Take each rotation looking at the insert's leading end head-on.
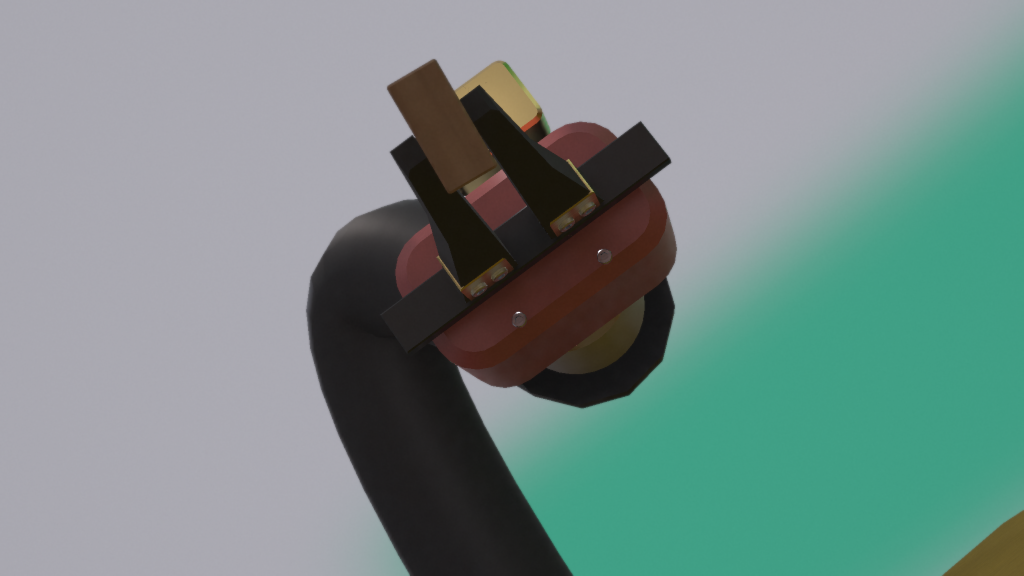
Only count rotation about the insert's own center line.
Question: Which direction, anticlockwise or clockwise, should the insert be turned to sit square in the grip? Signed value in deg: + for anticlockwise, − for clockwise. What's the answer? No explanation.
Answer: 6.3

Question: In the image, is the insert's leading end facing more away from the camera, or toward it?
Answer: Toward
